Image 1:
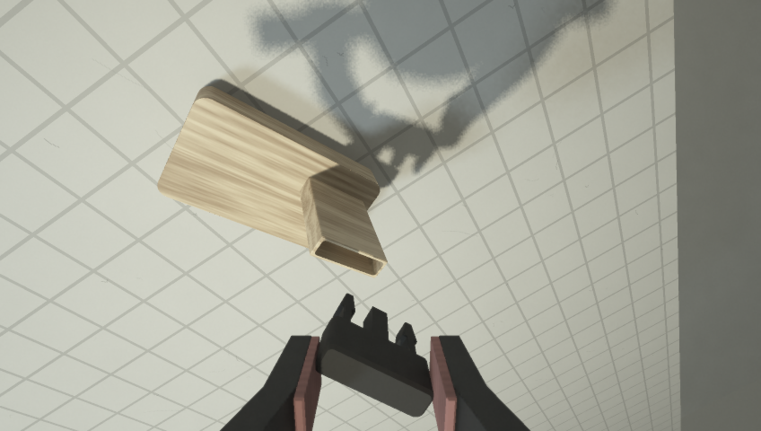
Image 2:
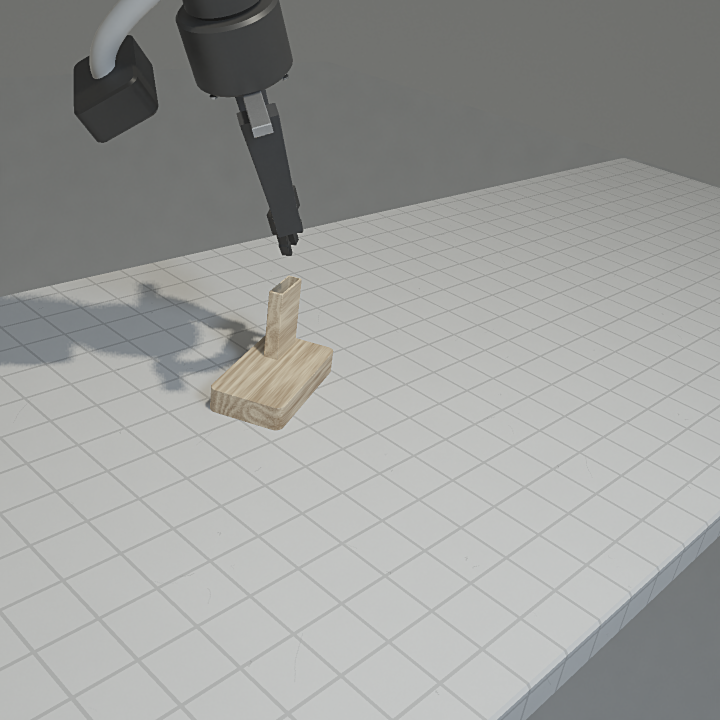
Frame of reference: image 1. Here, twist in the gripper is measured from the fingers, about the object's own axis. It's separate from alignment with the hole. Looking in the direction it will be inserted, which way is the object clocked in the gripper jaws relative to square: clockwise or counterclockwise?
Clockwise

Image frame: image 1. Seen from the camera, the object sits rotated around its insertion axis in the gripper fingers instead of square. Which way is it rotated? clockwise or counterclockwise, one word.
clockwise

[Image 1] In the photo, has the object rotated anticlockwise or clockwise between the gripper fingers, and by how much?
It has rotated 29° clockwise between the fingers.

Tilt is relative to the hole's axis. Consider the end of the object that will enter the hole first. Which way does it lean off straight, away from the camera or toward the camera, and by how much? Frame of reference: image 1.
Away from the camera, 23°

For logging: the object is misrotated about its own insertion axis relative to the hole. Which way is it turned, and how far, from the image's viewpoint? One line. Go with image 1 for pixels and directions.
counterclockwise 4 degrees

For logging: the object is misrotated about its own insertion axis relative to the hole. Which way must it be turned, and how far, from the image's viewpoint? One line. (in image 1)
clockwise 4 degrees

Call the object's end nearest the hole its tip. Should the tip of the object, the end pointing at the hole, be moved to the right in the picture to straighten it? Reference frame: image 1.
No

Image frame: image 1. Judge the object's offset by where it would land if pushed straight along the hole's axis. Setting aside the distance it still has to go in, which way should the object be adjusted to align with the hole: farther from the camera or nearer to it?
Nearer

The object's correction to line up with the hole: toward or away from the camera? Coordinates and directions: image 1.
Toward

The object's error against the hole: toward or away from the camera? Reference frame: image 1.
Away

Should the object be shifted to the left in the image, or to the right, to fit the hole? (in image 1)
It should be shifted to the left.

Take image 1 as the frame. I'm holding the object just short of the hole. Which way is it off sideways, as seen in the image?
Right.
